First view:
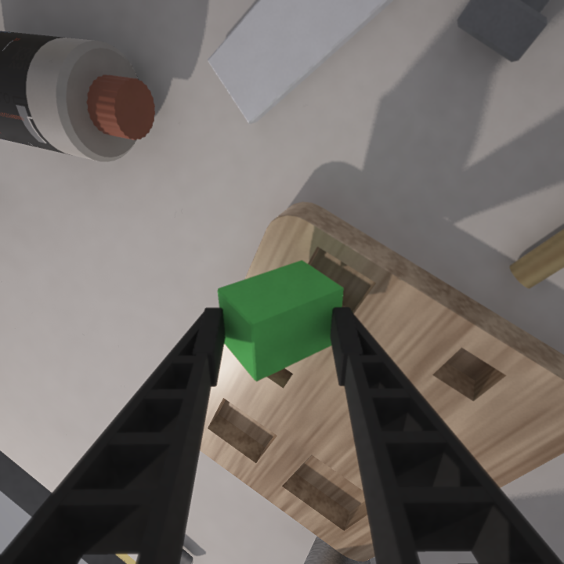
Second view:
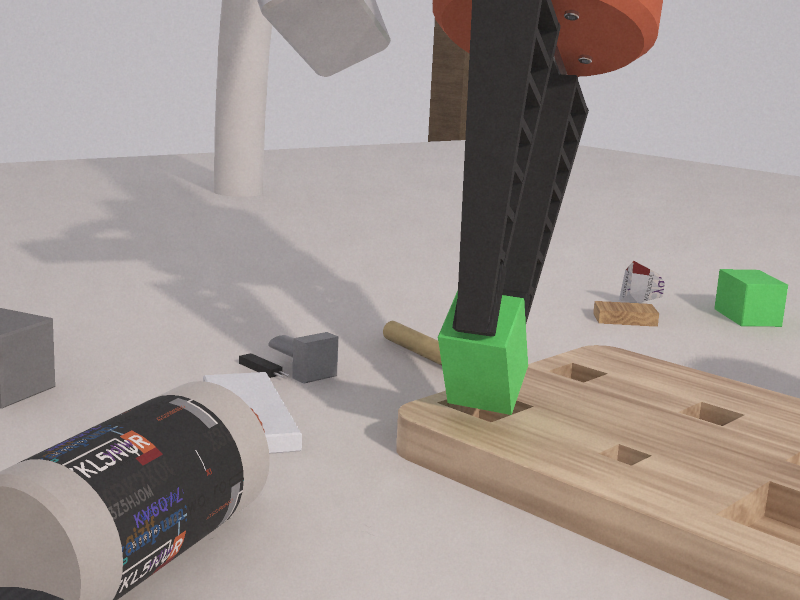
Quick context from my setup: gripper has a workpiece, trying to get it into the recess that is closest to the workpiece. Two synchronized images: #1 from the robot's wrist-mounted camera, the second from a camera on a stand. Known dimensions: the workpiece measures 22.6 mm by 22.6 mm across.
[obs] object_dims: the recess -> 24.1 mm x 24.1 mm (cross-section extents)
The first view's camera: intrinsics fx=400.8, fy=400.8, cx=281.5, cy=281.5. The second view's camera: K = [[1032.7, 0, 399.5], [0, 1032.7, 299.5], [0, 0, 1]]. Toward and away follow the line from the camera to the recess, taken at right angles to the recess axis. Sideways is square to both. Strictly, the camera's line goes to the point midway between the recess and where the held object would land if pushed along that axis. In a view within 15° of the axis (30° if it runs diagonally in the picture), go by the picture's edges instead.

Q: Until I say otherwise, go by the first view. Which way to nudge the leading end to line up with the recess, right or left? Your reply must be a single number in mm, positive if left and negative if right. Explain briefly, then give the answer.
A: Leading end at (321, 299), recess at (331, 288)
Gap along the axis ≈ 7.6 mm
Pushed straight in, it lands at (328, 289)
Its miss has a component of 1.7 px left
Scale that way ≈ 2.73 px/mm
Offset = 1.7 / 2.73 = 0.6 mm
So: -0.6

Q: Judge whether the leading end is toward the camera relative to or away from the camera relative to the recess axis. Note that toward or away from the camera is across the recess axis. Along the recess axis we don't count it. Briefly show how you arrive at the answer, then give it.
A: The first view: leading end at (321, 299), recess at (331, 288)
The second view: leading end at (488, 385), recess at (485, 404)
Let g be the gap along the axis, d the offset away from the first view's camera, and s the offset to the right in the first view
s ≈ -0.6 mm
In the first view it looks 5.4 mm out along the axis: 0.58 g + 0.81 d = 5.4
In the second view it looks 6.8 mm out along the axis: 0.94 g - 0.22 d + 0.27 s = 6.8
Solving: g = 7.7 mm, d = 1.2 mm
So: Away

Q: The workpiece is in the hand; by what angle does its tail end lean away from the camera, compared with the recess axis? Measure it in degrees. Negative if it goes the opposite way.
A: 15

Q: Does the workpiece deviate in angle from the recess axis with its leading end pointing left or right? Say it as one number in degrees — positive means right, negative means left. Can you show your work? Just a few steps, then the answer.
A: Leading end at (321, 299)
30 mm back along its center line: (247, 329)
If it were straight, that would be at (286, 350)
The difference has a component of 45.7 px left
At about 3.24 px/mm, that's 45.7 / 3.24 = 14.1 mm
Its tail end leans asin(14.1 / 30) = 28° that way, so its leading end points right
So: 28

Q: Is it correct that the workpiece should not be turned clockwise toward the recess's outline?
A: No

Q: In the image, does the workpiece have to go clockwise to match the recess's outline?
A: Yes.
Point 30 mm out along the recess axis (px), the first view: (300, 335)
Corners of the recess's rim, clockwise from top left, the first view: (317, 246), (376, 283), (344, 327), (291, 292)
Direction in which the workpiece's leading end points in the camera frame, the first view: [0.83, -0.30, 0.47]
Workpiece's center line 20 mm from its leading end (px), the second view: (484, 346)
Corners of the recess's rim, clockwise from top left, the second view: (436, 402), (480, 388), (534, 406), (490, 422)
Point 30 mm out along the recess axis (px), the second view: (491, 322)
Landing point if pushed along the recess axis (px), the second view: (486, 405)

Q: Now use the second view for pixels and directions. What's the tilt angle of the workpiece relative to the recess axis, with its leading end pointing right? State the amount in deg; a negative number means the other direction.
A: 7

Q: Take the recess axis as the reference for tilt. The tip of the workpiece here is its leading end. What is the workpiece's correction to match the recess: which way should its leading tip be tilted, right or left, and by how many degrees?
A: Left, 7 degrees
